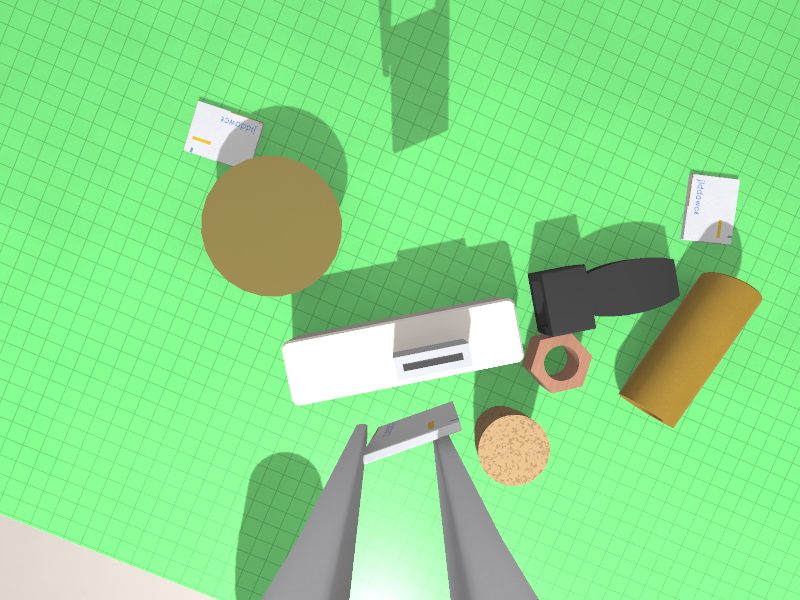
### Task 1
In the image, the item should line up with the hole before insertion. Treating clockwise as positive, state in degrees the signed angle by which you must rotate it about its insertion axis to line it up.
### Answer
+8.9°

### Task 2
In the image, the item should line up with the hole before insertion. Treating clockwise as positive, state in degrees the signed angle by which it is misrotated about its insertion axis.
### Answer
-8.9°

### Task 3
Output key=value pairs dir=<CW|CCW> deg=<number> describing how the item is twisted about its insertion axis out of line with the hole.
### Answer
dir=CCW deg=8.9

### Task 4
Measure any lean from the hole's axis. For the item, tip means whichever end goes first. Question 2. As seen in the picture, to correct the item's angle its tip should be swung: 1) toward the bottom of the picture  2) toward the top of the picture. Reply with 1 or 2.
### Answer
2

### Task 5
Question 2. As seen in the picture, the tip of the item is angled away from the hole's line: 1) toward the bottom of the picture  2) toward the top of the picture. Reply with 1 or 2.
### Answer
1

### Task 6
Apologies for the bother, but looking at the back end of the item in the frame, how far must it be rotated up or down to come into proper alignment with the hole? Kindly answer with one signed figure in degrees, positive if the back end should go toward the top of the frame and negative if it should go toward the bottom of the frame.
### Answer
-7.4°

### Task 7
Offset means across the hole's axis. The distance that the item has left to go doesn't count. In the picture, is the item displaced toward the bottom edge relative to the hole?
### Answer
Yes

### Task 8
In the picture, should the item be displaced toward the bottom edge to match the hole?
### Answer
No

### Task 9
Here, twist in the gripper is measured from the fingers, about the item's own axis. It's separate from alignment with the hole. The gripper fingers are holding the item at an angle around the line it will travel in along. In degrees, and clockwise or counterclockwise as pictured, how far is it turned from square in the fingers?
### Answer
19.7 degrees, counterclockwise

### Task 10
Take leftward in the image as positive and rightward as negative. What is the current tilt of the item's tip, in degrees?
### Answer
-5.7°

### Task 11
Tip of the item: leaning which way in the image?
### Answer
Right

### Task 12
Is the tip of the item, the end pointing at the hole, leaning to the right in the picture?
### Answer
Yes

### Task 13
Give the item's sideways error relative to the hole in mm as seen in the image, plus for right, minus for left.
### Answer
-9.6 mm
